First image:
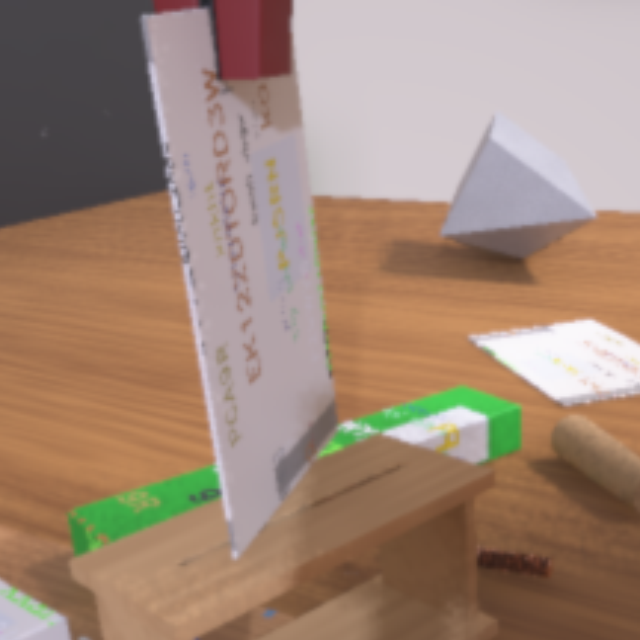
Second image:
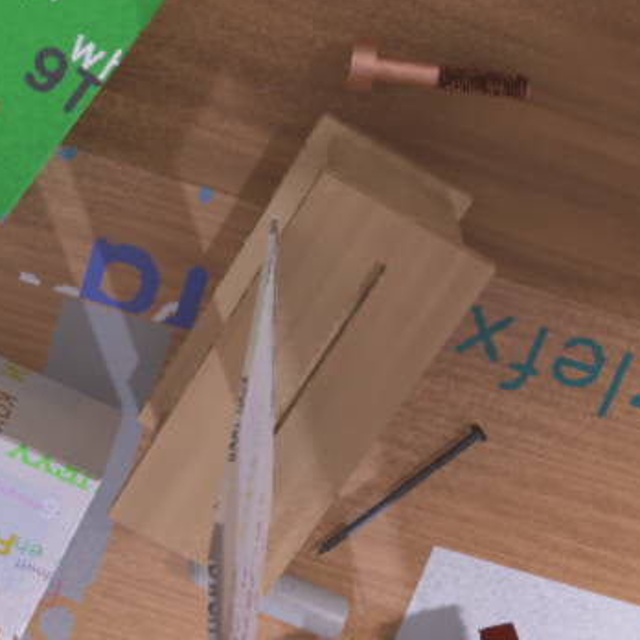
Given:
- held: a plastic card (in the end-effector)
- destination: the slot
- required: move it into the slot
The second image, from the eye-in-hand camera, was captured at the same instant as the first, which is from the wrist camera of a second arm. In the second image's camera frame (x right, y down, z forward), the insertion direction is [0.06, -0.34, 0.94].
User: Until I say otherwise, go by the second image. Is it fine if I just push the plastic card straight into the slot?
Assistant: Not yet. Tilt the plastic card's rear end 2.5 degrees closer to the camera, pivoting on its tip. Roll it 28.8 degrees clockwise, as seen from its rear end. Move the plastic card 4.6 mm right and 5.8 mm farther from the camera. Then guide it straight in.
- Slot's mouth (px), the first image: (302, 509)
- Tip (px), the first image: (292, 488)
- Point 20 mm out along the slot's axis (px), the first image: (293, 408)
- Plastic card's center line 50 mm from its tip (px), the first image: (256, 230)
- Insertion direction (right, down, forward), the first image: [0.06, 0.92, 0.38]
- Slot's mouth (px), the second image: (297, 391)
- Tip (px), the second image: (272, 362)
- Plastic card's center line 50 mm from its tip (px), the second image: (244, 552)
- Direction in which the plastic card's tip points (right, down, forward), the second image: [0.09, -0.37, 0.92]
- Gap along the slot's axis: 1.3 mm
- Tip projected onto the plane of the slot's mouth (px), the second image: (272, 359)
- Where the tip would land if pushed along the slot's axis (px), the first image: (292, 494)
